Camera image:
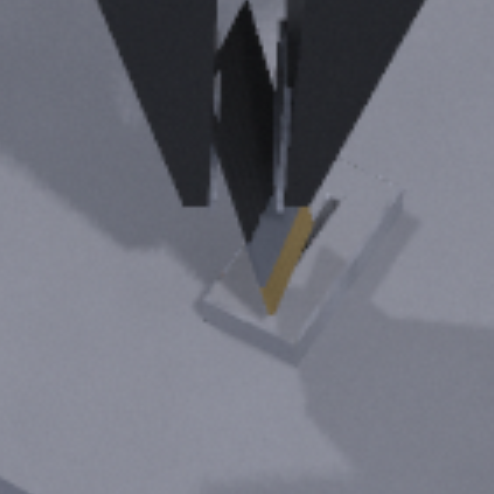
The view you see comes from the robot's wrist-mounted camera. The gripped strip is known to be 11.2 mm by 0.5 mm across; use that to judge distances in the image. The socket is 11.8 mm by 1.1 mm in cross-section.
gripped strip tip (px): [291, 268]
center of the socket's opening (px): [304, 240]
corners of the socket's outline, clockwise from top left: [330, 195], [340, 199], [278, 287], [268, 282]
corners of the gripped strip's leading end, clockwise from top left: [309, 223], [313, 223], [273, 316], [269, 315]
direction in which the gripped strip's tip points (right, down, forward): [0.25, 0.66, 0.70]
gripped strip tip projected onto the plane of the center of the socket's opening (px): [292, 283]

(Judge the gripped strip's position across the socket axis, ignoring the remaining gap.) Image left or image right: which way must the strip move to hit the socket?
Image right

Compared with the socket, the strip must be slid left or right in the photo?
Right

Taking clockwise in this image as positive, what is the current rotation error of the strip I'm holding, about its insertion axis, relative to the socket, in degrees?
-11°

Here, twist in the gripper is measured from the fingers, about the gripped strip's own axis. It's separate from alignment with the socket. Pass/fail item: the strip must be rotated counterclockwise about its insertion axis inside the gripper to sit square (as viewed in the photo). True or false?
True

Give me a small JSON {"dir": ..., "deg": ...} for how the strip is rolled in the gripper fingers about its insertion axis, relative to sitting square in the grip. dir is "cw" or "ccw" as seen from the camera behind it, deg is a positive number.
{"dir": "cw", "deg": 23}

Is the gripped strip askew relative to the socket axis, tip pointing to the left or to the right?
right

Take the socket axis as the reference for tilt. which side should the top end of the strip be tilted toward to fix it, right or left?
right

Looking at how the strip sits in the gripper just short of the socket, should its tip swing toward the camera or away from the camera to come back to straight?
Its tip should swing 6° away from the camera.

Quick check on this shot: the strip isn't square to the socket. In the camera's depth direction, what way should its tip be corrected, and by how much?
Away from the camera, 6°

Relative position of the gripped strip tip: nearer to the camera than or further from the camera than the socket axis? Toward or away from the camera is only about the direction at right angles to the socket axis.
nearer

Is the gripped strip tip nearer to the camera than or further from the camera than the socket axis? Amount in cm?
0.50 cm nearer
